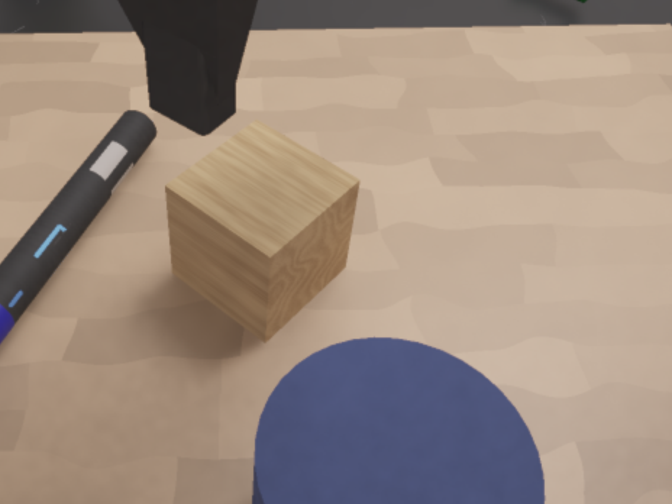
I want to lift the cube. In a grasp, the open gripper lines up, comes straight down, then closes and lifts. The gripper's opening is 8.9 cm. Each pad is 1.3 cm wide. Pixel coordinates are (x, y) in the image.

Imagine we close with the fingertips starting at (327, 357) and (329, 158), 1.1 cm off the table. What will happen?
It slips out as the fingers close.
